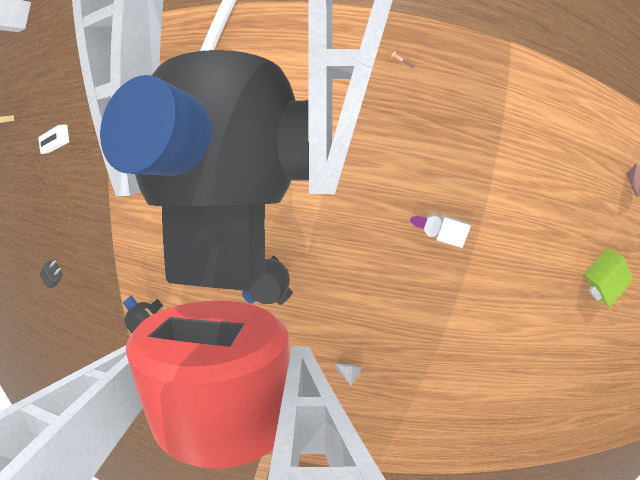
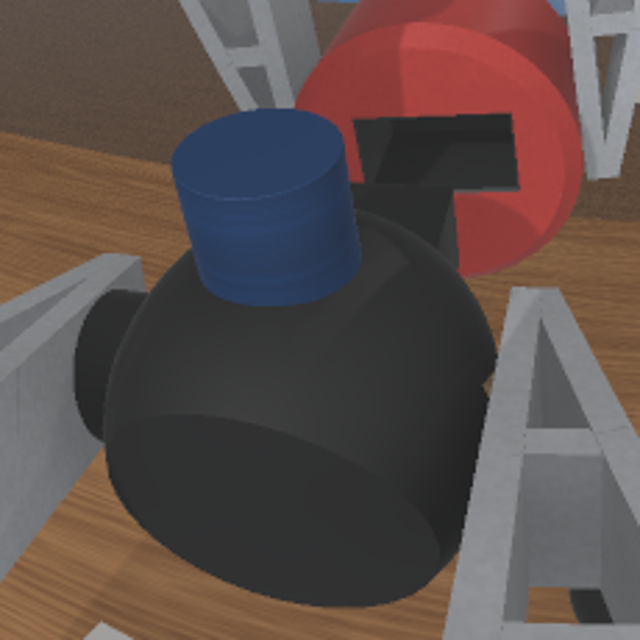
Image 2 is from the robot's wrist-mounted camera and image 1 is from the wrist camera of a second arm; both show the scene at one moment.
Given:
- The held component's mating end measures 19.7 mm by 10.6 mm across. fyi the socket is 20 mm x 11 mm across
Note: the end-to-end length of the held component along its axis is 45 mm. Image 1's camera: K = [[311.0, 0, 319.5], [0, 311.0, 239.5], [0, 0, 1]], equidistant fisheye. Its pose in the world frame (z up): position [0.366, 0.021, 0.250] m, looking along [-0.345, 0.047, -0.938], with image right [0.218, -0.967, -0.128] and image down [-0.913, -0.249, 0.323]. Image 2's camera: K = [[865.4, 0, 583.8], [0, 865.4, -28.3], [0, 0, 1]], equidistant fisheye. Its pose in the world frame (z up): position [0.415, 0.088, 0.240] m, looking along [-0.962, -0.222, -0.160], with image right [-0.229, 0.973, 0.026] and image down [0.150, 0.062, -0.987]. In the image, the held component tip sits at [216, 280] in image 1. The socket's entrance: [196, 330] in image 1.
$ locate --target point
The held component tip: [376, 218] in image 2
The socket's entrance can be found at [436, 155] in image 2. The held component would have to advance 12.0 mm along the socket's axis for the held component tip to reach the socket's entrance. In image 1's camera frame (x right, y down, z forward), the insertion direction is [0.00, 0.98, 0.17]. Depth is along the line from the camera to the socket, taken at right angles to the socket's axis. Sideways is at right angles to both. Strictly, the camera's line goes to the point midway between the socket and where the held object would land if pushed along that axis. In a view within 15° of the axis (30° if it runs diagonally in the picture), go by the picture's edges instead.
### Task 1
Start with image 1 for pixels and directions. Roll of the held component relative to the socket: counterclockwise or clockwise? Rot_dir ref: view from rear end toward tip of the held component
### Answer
Clockwise

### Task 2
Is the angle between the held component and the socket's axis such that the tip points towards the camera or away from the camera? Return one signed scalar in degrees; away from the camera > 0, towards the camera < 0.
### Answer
0

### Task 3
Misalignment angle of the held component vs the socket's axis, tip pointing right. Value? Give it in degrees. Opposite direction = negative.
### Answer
-2

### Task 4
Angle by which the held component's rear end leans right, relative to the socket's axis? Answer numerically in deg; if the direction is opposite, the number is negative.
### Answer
2
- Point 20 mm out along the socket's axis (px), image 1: [186, 245]
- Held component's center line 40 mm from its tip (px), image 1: [217, 96]
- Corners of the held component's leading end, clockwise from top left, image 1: [168, 283], [190, 271], [262, 277], [248, 290]
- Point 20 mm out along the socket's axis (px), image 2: [410, 246]
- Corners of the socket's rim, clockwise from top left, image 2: [355, 120], [509, 115], [517, 188], [369, 192]
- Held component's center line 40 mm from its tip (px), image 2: [281, 482]
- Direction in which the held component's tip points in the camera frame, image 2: [0.01, -0.33, 0.94]
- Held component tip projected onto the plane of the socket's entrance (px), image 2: [395, 166]
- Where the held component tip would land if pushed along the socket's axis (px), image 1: [221, 329]

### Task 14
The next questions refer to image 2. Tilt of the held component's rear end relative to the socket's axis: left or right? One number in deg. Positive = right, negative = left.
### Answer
-1

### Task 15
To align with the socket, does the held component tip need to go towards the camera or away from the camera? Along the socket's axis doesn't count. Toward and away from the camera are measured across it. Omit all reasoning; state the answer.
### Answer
Towards
